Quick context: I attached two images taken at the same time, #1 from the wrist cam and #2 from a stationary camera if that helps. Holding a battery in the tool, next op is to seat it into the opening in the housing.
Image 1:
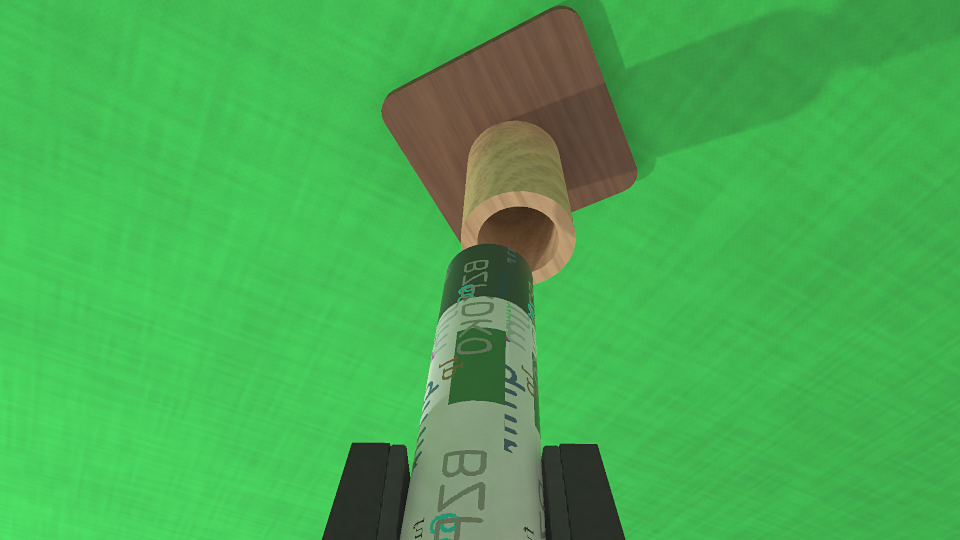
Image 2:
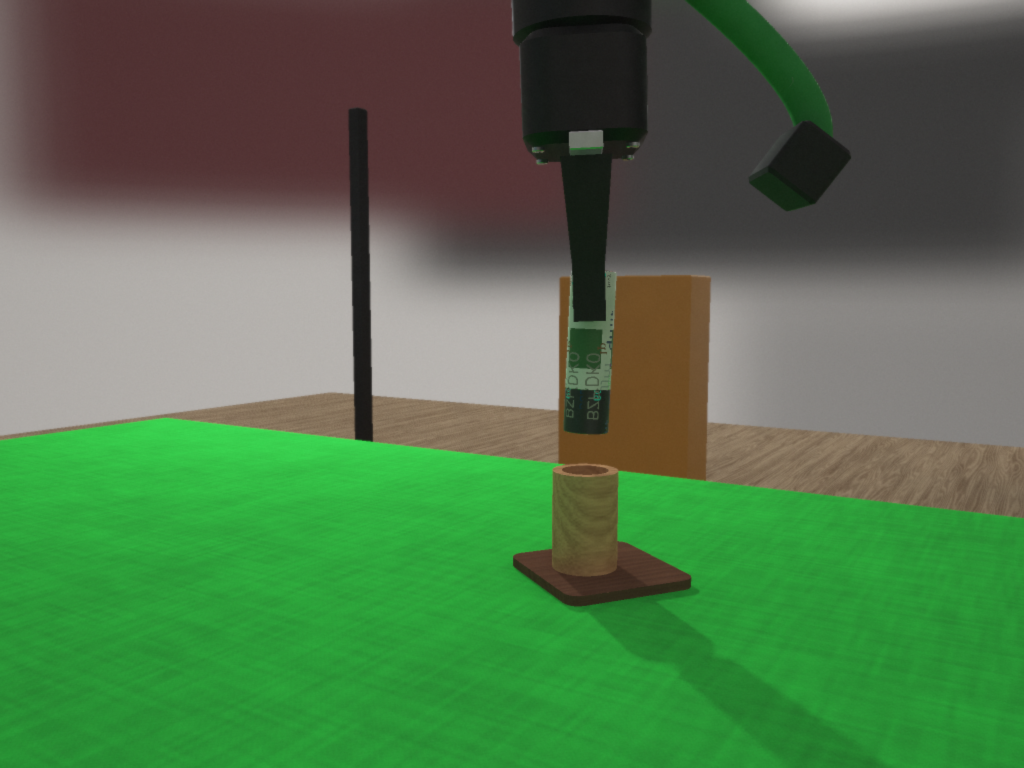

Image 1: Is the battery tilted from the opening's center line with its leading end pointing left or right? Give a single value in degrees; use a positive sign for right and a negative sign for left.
1

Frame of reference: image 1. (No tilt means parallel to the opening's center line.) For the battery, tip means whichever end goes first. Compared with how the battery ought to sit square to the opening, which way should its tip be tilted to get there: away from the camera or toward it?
Toward it

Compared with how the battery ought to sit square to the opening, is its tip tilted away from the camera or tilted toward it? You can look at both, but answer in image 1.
Away from the camera

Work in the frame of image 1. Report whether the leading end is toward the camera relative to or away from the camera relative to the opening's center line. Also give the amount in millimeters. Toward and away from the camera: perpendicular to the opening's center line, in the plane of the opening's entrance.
0 mm
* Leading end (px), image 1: [489, 279]
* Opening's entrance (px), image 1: [518, 241]
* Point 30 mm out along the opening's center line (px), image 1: [523, 331]
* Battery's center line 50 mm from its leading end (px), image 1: [476, 492]
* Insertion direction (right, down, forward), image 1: [0.02, -0.60, 0.80]
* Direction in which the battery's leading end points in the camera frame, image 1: [0.05, -0.57, 0.82]
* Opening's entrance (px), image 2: [585, 470]
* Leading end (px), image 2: [585, 431]
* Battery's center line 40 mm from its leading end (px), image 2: [590, 333]
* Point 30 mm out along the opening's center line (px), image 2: [585, 395]
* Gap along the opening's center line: 15 mm
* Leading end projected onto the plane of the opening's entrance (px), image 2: [585, 466]
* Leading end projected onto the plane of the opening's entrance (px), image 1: [489, 241]
